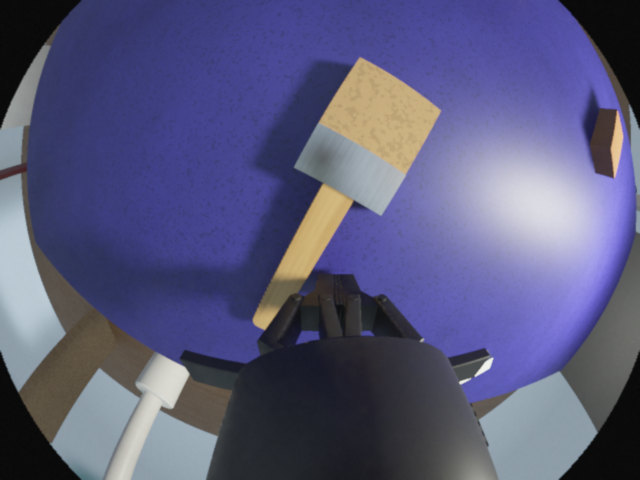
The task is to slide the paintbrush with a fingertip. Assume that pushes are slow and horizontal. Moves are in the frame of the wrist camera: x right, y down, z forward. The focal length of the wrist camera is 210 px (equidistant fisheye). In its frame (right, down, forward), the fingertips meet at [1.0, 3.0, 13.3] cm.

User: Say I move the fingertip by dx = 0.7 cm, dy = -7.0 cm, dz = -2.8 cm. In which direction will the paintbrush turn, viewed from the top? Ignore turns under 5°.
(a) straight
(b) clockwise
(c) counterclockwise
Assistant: a

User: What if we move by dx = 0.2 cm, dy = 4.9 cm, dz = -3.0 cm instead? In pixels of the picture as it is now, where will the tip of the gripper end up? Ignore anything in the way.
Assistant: [341, 376]

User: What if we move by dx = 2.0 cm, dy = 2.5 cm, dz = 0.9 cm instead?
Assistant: [362, 315]

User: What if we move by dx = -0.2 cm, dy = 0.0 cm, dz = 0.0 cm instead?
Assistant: [332, 286]

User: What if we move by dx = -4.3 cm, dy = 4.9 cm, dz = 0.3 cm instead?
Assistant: [273, 348]
